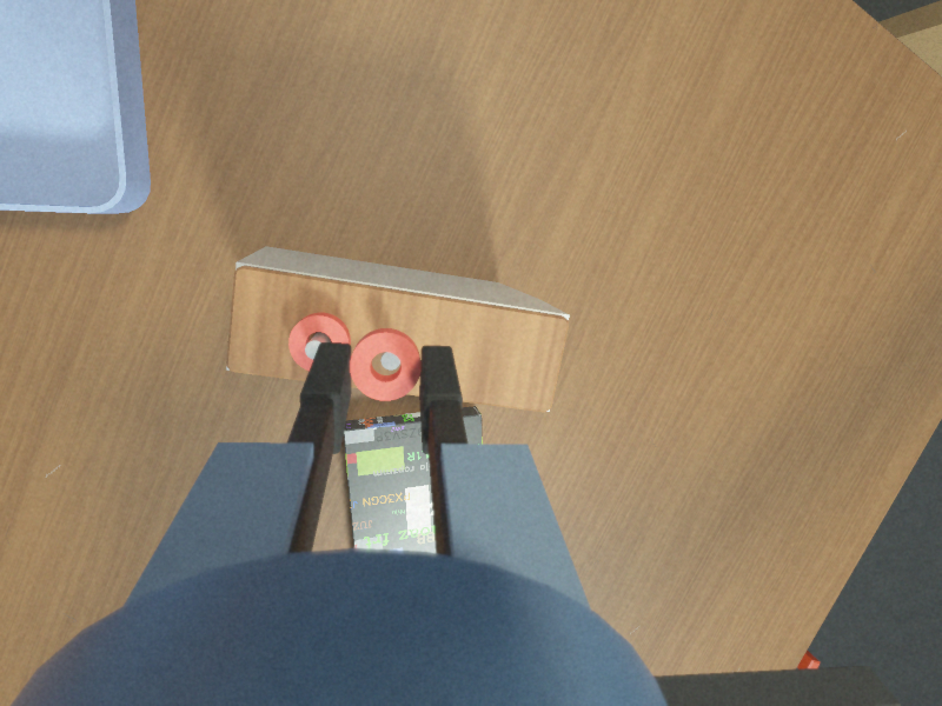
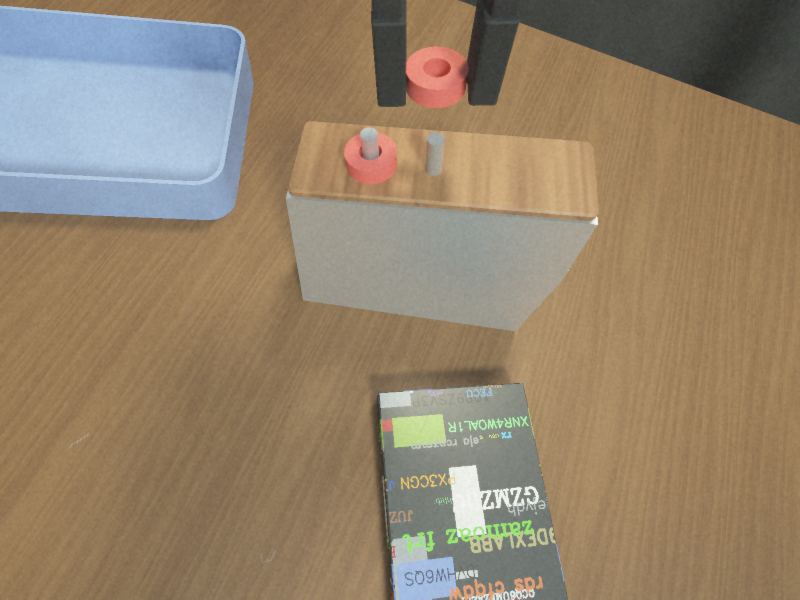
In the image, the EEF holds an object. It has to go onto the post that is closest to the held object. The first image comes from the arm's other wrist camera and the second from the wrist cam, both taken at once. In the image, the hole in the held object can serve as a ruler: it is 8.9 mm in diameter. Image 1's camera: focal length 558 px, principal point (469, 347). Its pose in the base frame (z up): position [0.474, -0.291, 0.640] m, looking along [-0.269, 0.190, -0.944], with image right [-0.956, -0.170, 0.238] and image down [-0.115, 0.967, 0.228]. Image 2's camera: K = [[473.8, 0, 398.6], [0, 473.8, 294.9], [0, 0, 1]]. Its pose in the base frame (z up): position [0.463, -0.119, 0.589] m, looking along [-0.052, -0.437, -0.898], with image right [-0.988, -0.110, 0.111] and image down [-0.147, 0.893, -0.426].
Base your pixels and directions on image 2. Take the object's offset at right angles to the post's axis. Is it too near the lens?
No
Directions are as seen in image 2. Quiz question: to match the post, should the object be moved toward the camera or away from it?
Toward it
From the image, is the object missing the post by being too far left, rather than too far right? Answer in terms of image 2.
Yes
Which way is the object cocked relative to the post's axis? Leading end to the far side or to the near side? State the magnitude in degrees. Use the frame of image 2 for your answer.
0.0 degrees
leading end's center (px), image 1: (386, 361)
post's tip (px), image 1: (390, 360)
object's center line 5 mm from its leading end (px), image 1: (386, 365)
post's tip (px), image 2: (435, 138)
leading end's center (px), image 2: (435, 87)
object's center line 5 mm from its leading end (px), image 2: (436, 74)
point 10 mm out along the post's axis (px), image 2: (437, 117)
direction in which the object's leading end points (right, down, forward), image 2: [0.01, 0.44, 0.90]
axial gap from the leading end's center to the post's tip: 1.89 cm
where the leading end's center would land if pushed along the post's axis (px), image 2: (432, 129)
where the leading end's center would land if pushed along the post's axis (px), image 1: (387, 347)
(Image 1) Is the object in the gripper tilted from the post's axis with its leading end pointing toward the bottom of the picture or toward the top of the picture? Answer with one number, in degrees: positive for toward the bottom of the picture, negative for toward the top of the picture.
0.0
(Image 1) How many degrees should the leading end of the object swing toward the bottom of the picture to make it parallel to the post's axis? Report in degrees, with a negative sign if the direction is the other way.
0.0
